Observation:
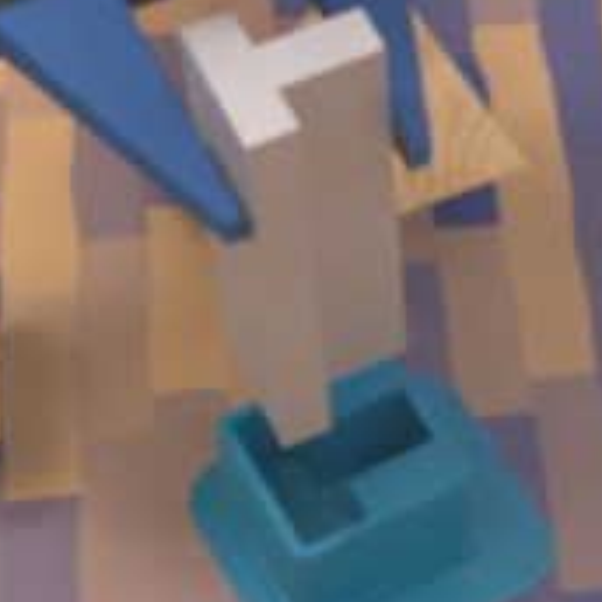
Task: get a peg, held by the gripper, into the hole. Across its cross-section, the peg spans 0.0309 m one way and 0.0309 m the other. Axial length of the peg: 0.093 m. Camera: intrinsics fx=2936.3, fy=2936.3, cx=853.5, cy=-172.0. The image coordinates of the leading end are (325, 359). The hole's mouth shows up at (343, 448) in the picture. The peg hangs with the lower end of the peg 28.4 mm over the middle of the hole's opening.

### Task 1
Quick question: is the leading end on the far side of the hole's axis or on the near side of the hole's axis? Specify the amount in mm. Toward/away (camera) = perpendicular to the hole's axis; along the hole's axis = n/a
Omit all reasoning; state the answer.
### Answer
1.6 mm to the far side
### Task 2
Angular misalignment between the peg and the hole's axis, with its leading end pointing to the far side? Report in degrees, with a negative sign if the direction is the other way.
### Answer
+2
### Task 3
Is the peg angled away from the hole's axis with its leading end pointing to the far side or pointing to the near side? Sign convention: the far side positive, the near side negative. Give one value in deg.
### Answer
+2
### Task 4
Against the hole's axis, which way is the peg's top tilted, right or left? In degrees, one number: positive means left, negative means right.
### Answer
+2
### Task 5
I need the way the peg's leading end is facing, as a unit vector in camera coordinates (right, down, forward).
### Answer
[-0.06, 0.71, 0.70]
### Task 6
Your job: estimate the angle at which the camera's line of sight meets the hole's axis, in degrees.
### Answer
36
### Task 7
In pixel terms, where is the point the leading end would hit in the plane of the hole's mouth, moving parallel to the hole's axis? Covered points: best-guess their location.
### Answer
(329, 443)
